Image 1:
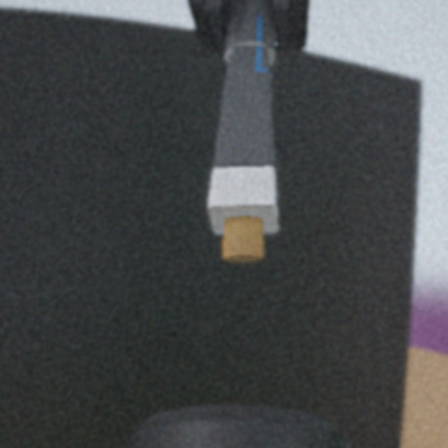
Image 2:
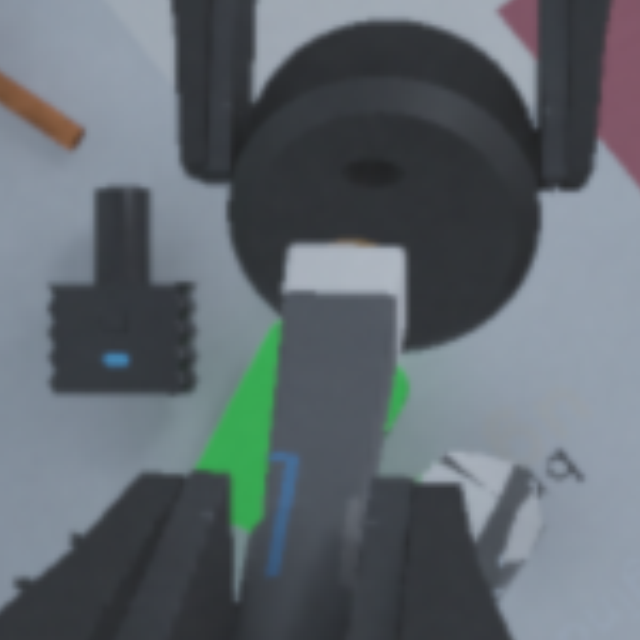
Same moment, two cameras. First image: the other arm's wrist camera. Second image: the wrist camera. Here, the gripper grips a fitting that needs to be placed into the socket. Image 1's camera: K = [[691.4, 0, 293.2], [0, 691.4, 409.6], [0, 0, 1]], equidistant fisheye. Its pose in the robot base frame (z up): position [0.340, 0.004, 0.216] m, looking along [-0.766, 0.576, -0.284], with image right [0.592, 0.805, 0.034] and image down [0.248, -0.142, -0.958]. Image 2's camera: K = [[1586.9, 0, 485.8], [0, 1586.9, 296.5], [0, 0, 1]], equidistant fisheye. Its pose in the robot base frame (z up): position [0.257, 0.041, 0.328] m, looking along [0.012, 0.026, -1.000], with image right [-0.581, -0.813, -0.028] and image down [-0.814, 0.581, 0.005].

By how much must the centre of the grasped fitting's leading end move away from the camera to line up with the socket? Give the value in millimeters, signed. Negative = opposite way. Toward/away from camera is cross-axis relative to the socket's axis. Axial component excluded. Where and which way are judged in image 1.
3.3

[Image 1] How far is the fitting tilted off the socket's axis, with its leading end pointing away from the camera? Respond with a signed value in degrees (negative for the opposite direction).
0

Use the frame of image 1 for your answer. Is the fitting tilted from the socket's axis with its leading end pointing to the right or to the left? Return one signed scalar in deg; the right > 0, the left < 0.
0

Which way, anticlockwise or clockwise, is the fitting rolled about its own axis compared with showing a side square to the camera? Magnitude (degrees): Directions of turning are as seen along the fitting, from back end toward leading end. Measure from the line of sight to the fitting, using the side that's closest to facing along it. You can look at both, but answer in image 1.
clockwise, 6°
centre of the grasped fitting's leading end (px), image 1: (242, 258)
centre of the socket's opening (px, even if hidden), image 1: (239, 418)
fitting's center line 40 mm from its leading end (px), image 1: (251, 31)
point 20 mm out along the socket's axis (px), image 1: (242, 266)
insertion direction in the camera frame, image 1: [0.01, 0.97, -0.25]
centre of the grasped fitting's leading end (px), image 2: (352, 251)
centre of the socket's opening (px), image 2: (372, 173)
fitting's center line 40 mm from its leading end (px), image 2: (302, 618)
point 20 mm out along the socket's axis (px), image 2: (357, 292)
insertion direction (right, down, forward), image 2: [0.00, -0.52, 0.85]
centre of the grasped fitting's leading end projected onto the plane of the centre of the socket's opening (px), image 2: (368, 139)
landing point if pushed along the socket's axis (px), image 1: (239, 411)

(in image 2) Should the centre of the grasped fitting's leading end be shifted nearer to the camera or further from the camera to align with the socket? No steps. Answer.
further
